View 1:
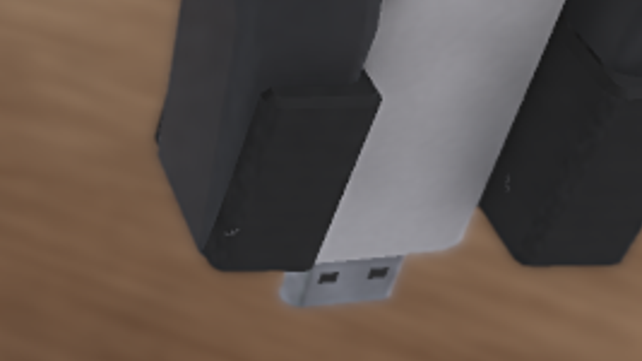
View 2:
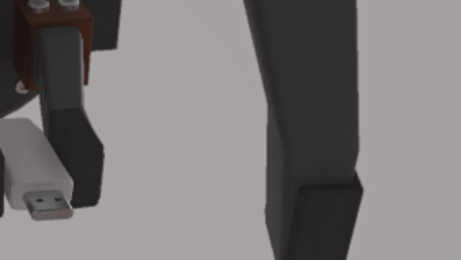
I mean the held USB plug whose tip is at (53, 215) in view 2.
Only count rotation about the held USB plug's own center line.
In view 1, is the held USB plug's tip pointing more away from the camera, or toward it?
Away
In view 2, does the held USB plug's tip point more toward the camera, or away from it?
Toward
